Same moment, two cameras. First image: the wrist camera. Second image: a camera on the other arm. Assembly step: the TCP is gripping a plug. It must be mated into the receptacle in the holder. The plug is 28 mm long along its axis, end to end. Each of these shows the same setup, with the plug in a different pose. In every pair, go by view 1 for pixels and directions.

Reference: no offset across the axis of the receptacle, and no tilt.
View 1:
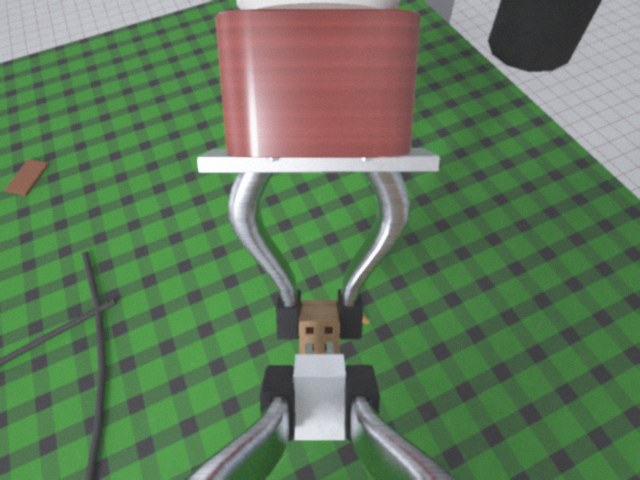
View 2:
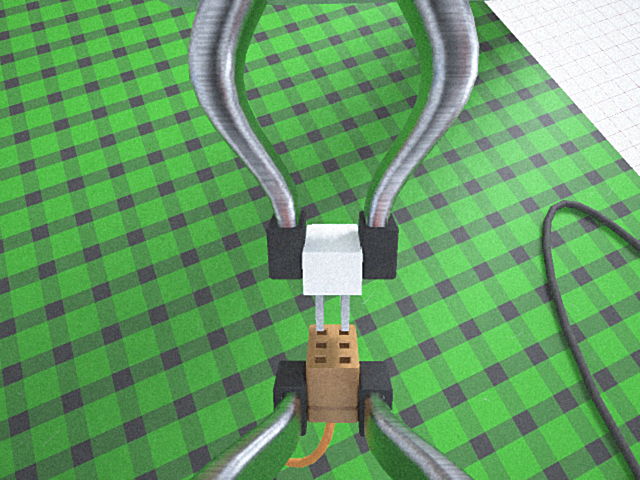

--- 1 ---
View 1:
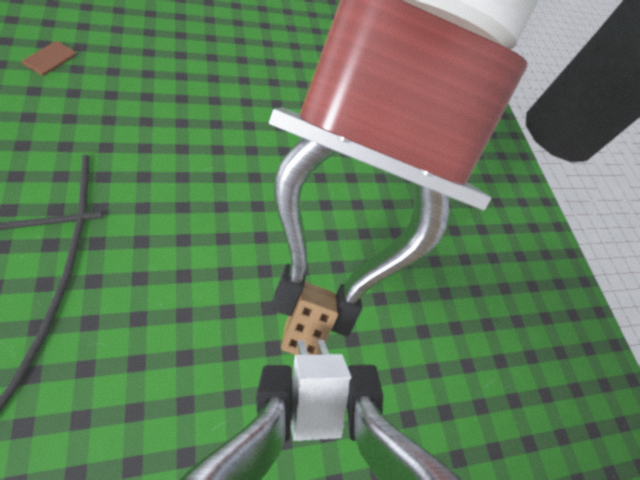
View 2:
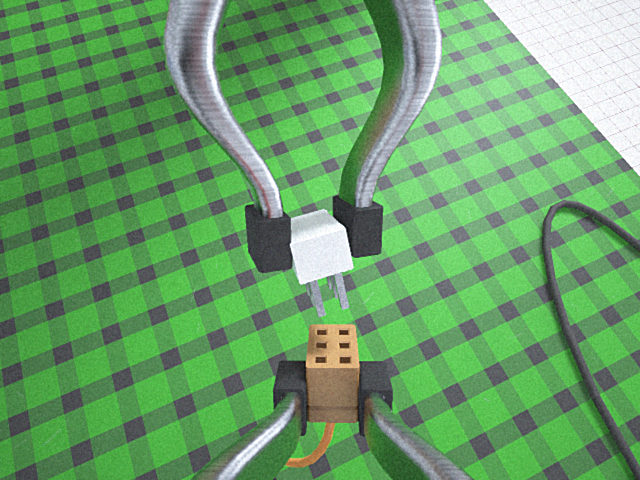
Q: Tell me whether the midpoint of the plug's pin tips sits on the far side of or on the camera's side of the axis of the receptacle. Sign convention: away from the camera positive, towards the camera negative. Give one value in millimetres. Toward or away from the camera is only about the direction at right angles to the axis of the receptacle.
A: 4.9
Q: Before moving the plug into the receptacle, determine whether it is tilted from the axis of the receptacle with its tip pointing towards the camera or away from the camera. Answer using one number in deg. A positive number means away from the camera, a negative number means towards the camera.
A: -4
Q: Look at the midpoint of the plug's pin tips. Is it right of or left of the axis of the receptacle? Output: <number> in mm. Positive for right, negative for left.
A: 0.3
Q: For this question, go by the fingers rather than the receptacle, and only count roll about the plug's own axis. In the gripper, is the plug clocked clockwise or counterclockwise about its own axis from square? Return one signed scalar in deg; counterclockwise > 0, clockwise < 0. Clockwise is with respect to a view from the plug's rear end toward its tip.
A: -7
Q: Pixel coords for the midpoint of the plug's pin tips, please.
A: (308, 360)

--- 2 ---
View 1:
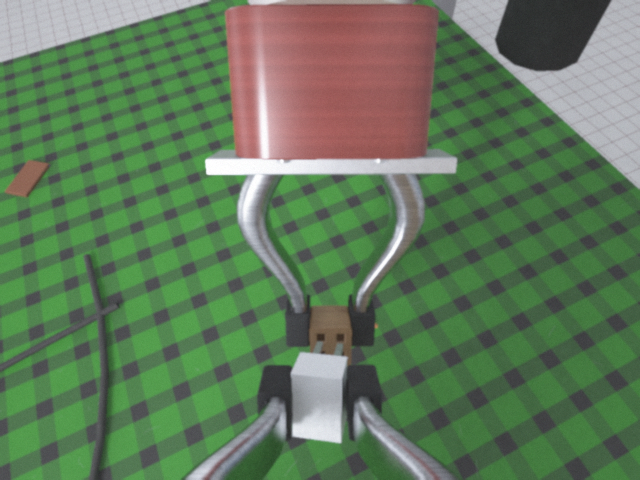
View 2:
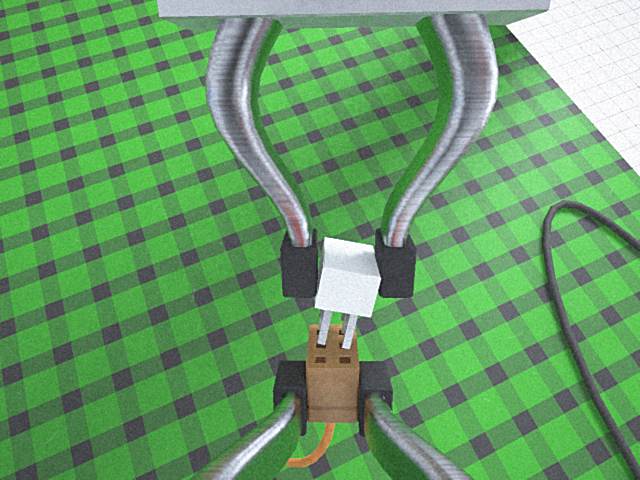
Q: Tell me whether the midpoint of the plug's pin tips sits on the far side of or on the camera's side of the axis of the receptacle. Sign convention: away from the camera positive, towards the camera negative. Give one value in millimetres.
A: -0.2
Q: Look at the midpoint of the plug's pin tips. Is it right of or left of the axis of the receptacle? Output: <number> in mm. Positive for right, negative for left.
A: -0.3
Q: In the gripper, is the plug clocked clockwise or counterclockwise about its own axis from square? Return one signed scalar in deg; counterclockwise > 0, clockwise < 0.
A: 0
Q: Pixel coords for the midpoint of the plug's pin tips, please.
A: (330, 363)
